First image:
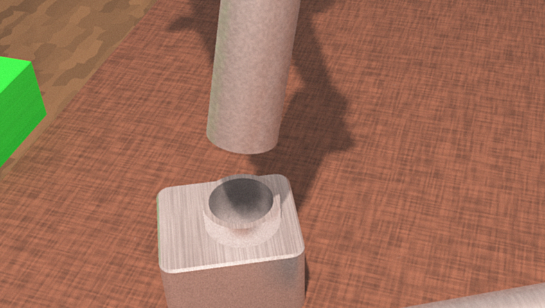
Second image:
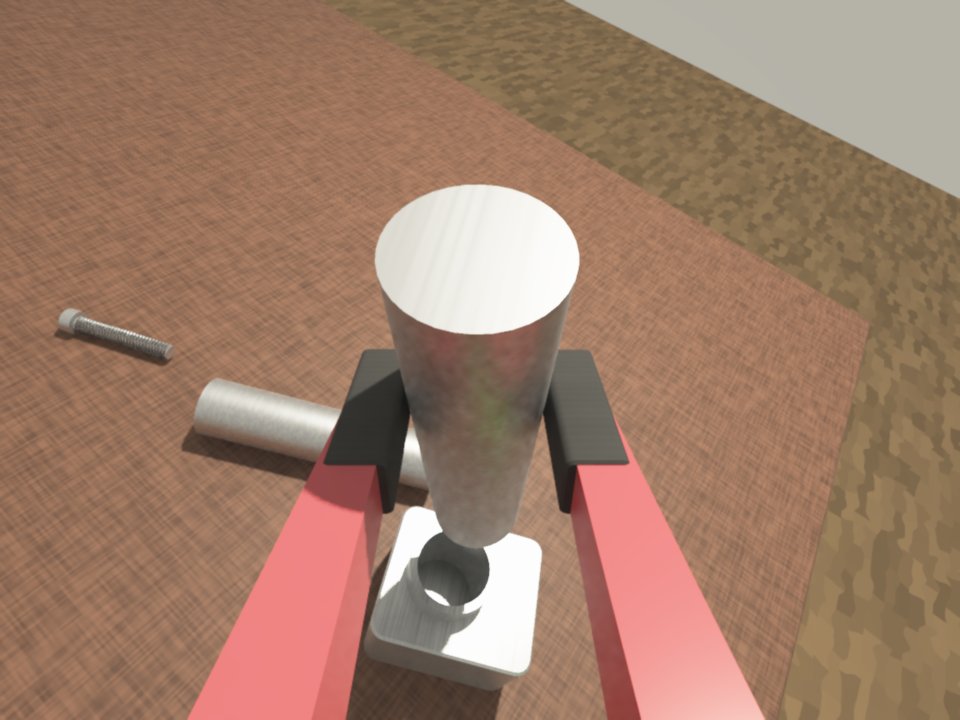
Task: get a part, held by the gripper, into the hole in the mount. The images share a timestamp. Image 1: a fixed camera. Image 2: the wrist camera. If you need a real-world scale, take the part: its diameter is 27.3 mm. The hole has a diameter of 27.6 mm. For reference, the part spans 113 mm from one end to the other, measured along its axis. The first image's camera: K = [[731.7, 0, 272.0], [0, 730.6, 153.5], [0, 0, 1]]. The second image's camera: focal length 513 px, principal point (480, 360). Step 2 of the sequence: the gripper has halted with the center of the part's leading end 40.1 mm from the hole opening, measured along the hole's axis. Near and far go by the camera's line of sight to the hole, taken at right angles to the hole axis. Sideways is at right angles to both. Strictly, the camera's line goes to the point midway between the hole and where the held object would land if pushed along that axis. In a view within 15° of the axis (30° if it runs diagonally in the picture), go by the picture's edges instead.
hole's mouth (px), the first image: (241, 200)
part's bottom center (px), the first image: (242, 135)
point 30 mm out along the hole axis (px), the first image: (236, 146)
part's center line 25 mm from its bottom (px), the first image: (250, 75)
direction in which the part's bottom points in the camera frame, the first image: [-0.14, 0.86, 0.49]
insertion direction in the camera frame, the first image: [0.03, 0.75, 0.66]
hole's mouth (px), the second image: (454, 566)
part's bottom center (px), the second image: (476, 504)
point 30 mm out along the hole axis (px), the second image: (472, 536)
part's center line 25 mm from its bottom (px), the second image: (476, 477)
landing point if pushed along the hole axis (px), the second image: (452, 548)
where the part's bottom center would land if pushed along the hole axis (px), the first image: (247, 210)
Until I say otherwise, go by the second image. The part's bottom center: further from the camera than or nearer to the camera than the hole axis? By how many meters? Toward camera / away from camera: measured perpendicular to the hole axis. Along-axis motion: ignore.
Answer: 0.0053 m further
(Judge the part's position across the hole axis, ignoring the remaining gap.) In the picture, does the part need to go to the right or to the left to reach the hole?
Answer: It needs to go to the right.
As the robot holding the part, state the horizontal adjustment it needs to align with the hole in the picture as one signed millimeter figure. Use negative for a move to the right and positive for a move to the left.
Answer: -3.9 mm
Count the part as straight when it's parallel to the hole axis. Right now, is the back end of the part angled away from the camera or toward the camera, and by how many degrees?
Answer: Toward the camera, 13 degrees
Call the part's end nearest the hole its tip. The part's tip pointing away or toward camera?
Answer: away
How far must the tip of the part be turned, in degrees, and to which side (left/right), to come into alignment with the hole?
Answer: 8 degrees, left
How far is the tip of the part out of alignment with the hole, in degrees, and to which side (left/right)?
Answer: 8 degrees, right
